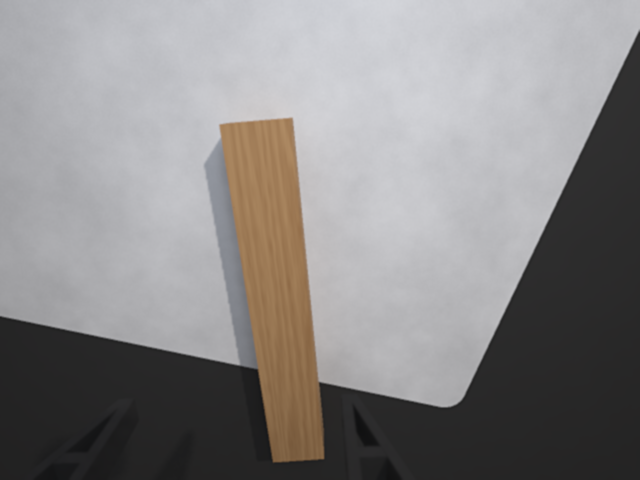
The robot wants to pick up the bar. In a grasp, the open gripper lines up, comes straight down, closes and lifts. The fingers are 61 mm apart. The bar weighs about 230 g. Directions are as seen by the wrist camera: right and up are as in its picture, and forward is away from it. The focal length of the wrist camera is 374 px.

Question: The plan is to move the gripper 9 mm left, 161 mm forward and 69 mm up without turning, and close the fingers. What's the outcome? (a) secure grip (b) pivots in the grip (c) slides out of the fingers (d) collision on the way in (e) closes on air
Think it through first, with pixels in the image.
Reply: Open fingertips: [233, 214] and [316, 212]
Their height above the table: 7 mm
Way in: clear.
The fingers overlap it by 25 mm from their tips.
Width at the pads: 43 mm
Once gripped, the pads press on it head-on.
Weight: about 230 g
Center of mass: [282, 308], 74 mm horizontally from the middle of where it's gripped
The pads can hold that.
Answer: a
